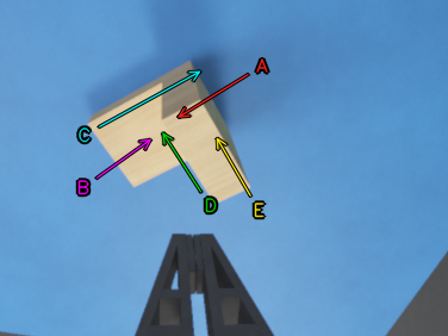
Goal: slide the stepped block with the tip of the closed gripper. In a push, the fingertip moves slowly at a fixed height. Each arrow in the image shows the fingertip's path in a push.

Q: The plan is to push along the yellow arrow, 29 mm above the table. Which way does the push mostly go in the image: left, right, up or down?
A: up

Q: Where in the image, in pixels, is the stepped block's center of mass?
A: (180, 128)

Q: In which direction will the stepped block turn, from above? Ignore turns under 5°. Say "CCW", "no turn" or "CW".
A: CCW
